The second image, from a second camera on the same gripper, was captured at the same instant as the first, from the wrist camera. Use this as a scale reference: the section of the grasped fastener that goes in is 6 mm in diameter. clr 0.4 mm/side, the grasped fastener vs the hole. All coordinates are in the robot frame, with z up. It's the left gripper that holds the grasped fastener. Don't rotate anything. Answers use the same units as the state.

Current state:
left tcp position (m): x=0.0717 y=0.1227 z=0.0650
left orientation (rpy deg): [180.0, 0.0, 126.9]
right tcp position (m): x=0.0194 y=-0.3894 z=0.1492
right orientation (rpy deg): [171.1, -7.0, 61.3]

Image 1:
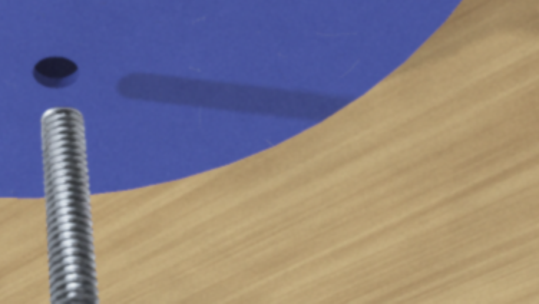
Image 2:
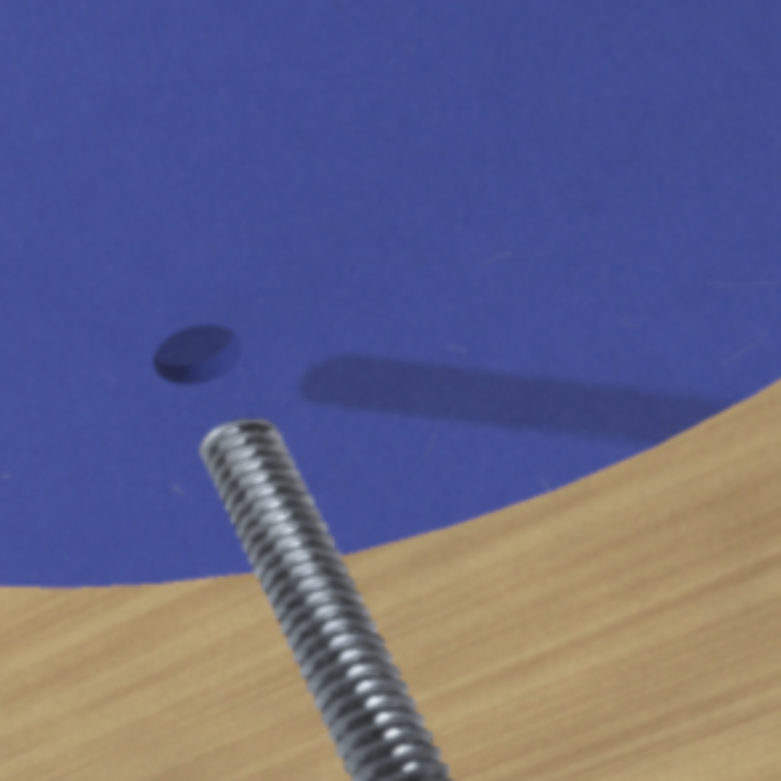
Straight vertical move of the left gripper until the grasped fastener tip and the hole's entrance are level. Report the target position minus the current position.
x=0.0000 y=0.0000 z=-0.0071
